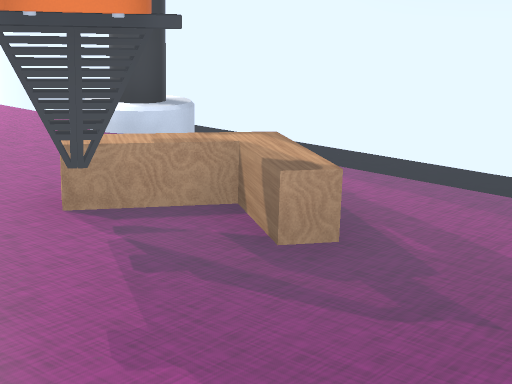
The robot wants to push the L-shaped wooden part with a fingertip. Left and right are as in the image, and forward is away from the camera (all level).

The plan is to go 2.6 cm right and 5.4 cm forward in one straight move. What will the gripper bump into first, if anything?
The L-shaped wooden part
